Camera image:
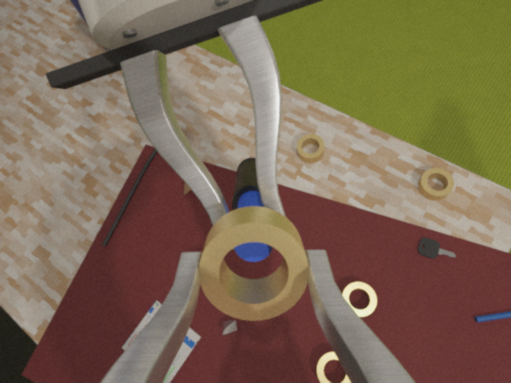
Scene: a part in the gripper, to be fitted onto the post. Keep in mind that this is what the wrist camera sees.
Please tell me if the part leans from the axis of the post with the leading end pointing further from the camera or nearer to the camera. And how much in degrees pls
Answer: 0°
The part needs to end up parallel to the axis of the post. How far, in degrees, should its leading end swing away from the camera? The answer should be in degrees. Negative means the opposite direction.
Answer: 0
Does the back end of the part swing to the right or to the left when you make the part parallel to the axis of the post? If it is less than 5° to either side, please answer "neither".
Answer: neither
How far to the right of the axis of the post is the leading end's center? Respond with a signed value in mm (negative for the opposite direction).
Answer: 0
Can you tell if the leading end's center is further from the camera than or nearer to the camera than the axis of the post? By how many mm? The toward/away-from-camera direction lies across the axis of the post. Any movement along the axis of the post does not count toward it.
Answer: Further, 3 mm
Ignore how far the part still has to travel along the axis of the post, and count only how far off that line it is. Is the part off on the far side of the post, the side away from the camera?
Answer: Yes
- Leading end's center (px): [253, 252]
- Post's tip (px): [253, 243]
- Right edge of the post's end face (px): [273, 243]
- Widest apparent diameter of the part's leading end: 97 px
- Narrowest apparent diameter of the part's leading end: 88 px
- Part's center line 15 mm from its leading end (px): [253, 270]
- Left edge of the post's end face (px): [233, 244]
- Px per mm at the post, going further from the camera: 2.3
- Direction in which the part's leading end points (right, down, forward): [-0.01, -0.29, 0.96]
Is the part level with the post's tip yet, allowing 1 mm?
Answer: Yes
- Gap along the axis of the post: 0 mm
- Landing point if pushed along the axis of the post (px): [253, 251]
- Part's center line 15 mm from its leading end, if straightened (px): [254, 270]
